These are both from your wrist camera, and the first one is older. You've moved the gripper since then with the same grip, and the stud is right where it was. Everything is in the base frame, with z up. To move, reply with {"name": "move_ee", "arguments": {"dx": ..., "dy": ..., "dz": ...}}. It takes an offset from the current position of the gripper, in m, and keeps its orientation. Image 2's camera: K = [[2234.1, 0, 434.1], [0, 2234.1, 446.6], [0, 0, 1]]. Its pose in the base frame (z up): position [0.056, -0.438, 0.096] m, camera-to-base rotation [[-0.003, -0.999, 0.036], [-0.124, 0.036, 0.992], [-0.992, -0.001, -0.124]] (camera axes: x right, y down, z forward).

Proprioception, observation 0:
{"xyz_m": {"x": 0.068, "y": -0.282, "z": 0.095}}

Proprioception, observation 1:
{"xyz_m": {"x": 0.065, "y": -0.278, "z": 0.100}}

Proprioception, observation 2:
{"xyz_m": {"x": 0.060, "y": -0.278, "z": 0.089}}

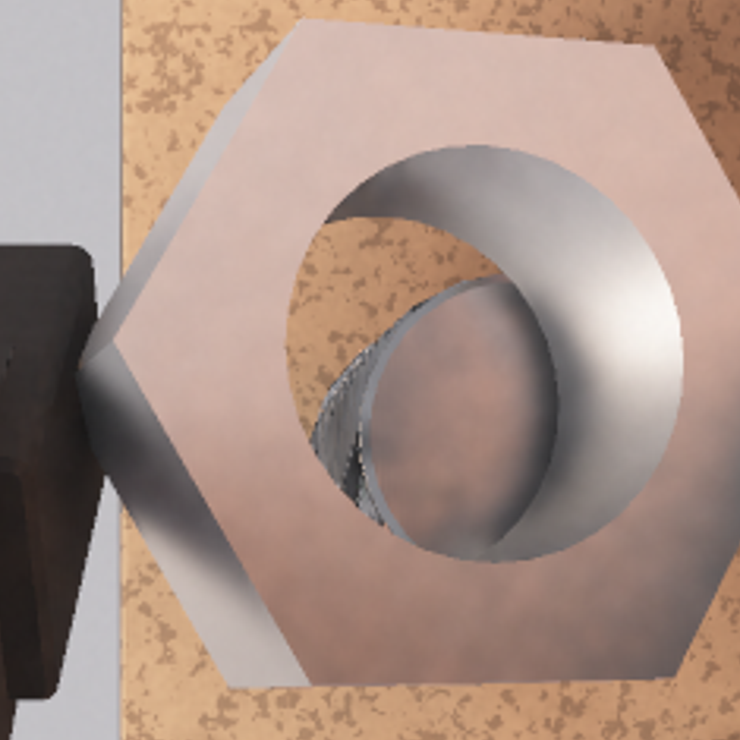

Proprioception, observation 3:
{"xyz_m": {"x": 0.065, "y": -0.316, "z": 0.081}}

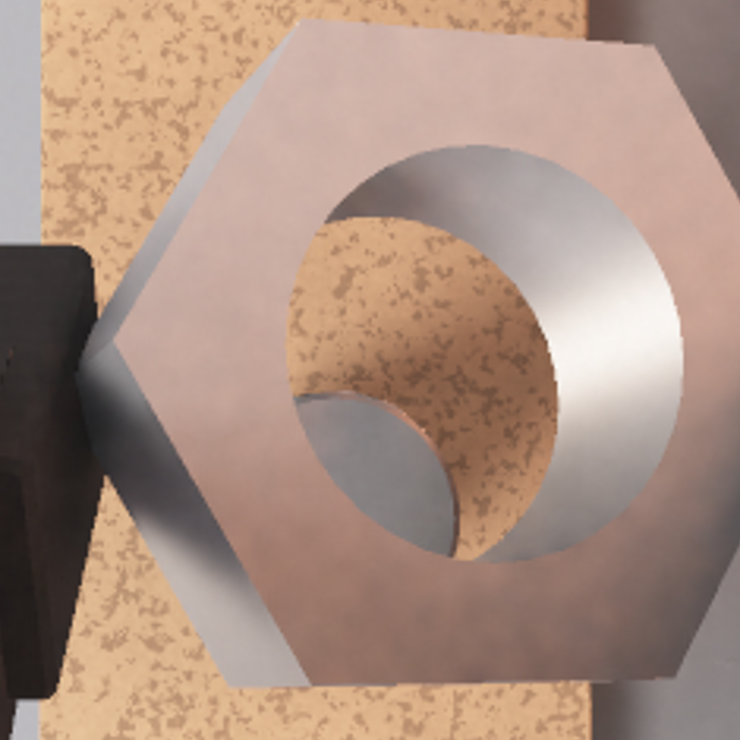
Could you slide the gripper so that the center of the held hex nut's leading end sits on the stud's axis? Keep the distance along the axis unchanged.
{"name": "move_ee", "arguments": {"dx": -0.007, "dy": 0.000, "dz": 0.000}}
